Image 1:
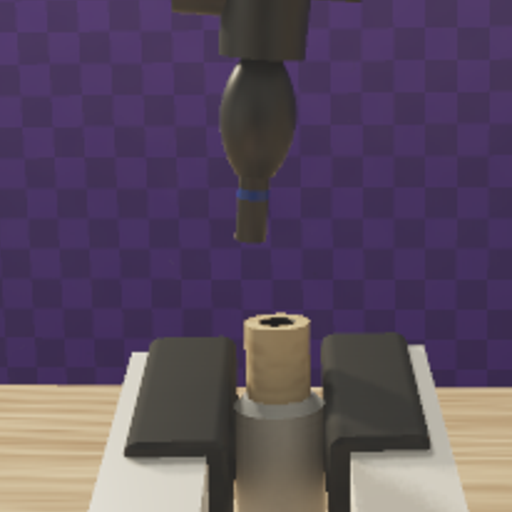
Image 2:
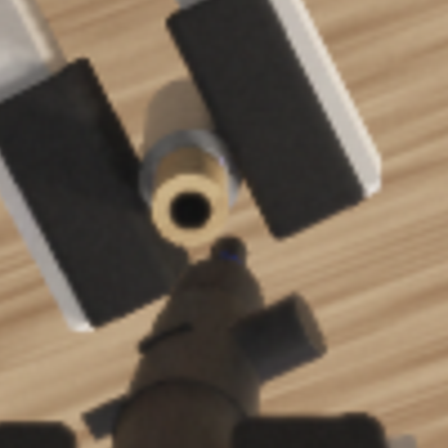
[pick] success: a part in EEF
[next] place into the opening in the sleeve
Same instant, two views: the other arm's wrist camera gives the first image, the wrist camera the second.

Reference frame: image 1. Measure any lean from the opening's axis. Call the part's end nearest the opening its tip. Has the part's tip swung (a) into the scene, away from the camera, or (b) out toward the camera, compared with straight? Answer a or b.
a

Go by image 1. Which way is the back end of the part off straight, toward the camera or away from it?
Toward the camera, by 3°.

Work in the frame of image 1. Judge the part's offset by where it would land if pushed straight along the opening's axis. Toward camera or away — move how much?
3 mm toward the camera.

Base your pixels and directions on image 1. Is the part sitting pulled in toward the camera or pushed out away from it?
Pushed out away from the camera, 3 mm.

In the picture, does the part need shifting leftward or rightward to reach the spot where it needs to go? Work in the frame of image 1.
It needs shifting rightward.

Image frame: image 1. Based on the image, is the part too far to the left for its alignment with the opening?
Yes

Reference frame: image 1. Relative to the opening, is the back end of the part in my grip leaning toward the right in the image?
Yes

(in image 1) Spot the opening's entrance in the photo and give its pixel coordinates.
[277, 321]

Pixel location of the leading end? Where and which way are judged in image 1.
[250, 239]

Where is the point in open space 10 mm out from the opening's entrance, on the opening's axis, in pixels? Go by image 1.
[274, 233]

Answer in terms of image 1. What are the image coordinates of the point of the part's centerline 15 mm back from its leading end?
[258, 107]

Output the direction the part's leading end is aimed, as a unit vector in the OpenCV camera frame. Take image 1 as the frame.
[-0.08, 0.98, 0.19]

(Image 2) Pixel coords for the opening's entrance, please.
[190, 210]

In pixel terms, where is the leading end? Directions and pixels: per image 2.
[229, 252]

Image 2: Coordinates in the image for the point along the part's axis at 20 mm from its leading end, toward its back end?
[208, 339]

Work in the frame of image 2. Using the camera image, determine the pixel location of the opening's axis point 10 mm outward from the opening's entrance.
[189, 247]

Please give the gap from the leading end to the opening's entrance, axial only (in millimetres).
9

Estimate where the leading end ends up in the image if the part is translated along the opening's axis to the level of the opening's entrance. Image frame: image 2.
[227, 219]

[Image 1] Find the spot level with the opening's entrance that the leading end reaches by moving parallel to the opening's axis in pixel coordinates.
[252, 317]
